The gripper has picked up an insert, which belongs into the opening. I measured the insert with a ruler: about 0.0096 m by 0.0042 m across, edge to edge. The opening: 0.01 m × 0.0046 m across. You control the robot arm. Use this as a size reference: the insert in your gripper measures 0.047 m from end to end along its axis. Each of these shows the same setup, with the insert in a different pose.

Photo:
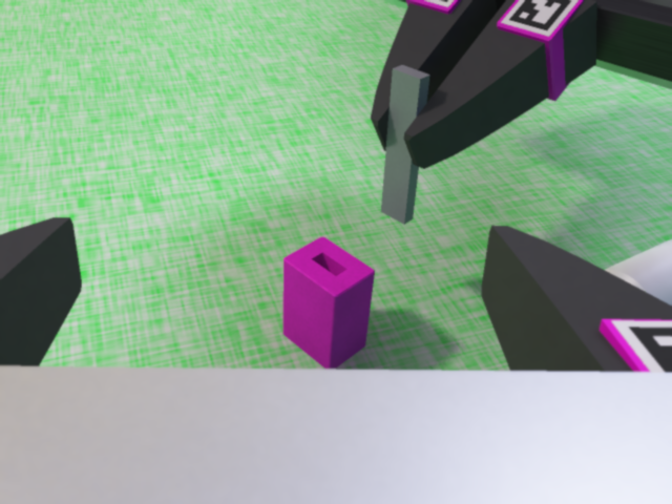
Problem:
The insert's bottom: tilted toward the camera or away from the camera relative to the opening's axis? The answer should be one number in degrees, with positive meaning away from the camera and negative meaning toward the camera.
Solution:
-2
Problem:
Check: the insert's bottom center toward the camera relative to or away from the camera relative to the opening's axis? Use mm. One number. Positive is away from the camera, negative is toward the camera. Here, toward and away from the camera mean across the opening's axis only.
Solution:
26.1
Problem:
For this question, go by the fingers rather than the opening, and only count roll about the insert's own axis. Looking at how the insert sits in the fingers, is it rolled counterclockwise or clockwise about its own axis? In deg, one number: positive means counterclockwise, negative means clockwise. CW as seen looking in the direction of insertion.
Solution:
0
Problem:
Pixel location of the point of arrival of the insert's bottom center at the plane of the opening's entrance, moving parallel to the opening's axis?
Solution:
[396, 217]

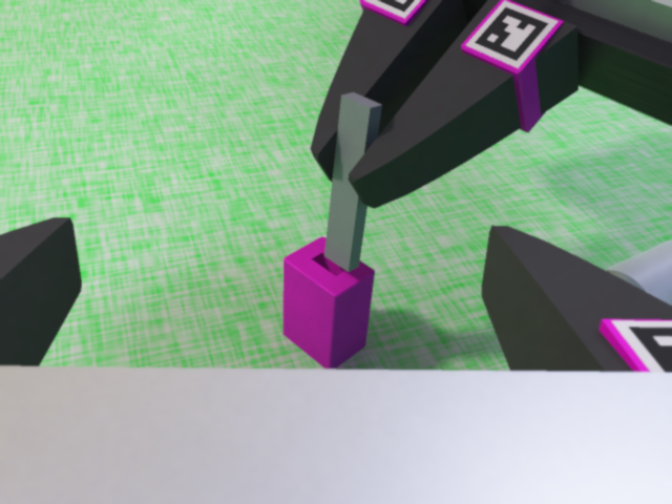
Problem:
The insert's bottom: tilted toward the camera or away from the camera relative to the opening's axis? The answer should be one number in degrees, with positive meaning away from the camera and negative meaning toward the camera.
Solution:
-6
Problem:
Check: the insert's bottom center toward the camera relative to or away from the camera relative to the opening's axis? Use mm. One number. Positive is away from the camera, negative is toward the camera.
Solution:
-2.1
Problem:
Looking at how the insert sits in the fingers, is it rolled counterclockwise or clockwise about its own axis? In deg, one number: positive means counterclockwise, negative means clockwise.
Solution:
0
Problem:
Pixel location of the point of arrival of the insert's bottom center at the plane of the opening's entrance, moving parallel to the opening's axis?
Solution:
[340, 269]

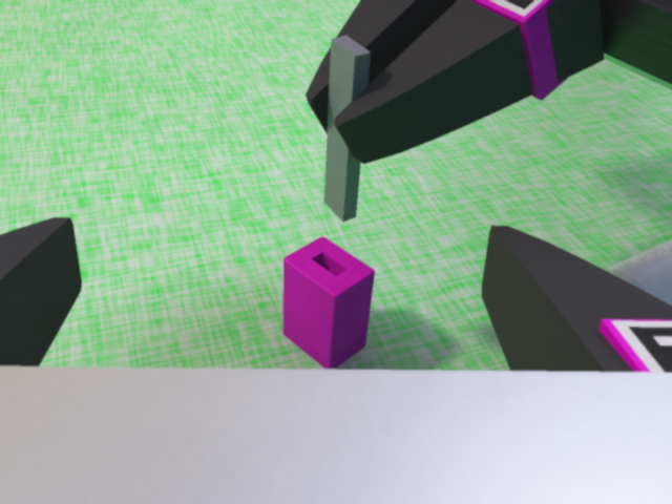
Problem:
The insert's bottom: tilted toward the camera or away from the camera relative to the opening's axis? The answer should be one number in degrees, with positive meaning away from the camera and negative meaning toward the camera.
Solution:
4
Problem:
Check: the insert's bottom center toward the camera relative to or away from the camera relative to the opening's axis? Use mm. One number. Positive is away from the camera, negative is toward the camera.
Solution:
2.3
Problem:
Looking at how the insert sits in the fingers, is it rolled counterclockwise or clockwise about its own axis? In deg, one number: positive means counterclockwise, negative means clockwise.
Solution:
0
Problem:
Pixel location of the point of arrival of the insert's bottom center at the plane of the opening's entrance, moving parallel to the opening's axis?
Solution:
[336, 259]
